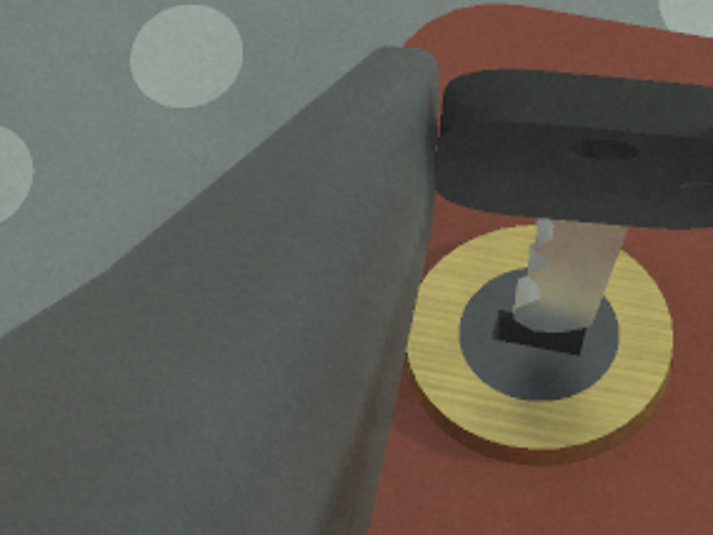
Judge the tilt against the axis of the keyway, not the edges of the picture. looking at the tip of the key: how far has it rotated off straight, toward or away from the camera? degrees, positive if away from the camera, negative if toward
+21°
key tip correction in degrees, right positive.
4
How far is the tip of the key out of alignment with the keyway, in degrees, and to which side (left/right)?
4 degrees, left
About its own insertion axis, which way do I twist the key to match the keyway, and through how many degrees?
Clockwise, through 9 degrees.
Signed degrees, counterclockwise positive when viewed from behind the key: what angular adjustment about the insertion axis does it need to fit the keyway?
-9
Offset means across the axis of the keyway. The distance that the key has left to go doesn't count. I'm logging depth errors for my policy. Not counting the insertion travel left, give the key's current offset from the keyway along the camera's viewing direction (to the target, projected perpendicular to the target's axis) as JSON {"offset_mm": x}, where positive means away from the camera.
{"offset_mm": -1}
